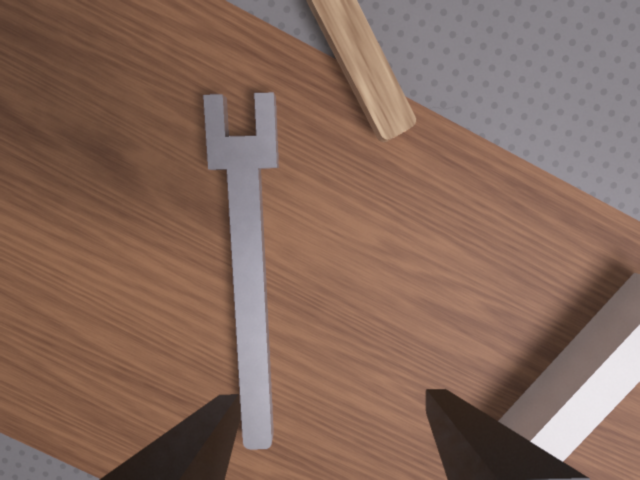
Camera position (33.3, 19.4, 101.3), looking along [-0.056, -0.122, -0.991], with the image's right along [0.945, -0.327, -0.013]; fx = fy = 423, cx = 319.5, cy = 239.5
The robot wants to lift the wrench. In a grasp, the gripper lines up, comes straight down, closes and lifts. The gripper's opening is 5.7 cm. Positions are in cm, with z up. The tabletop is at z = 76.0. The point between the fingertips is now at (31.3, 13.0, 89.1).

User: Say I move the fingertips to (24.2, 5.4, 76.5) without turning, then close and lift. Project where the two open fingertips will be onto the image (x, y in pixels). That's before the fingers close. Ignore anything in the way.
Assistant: (217, 441) and (306, 439)

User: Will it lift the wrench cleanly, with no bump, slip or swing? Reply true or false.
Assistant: false
